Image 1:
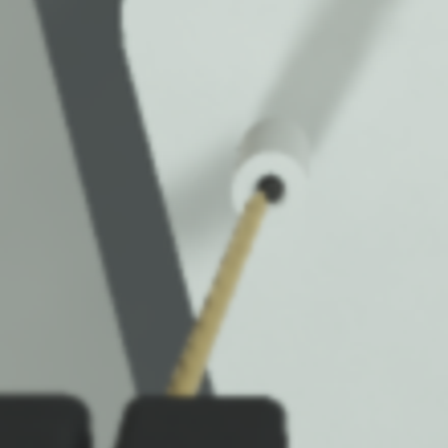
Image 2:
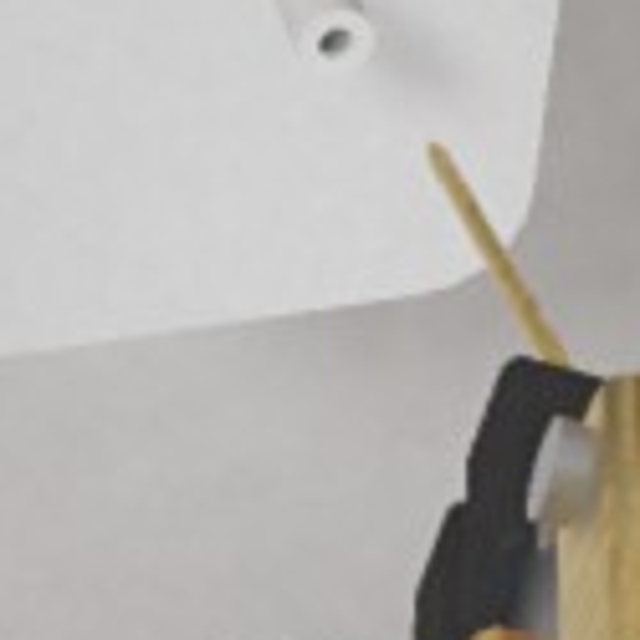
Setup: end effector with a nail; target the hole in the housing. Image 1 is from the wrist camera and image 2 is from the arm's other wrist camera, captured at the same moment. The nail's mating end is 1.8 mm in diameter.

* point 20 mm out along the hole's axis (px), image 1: (259, 273)
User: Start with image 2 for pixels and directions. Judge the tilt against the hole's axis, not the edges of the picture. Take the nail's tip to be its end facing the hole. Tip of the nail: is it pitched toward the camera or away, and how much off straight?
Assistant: Away, 7.5°
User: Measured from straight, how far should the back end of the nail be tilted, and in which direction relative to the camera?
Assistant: 7.5°, away from the camera
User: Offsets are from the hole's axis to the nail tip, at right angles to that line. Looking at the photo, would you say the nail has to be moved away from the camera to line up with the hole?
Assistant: No
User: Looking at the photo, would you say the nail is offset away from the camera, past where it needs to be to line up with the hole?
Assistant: Yes
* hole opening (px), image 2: (336, 43)
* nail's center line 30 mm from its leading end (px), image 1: (189, 372)
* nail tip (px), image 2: (429, 140)
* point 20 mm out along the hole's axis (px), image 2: (406, 188)
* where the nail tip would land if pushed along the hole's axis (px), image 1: (268, 143)
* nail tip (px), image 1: (261, 192)
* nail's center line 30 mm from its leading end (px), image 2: (551, 354)
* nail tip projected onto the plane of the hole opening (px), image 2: (381, 47)
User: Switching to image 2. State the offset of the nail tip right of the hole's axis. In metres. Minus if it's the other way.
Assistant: 0.0033
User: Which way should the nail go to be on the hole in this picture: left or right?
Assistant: left
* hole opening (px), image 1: (269, 190)
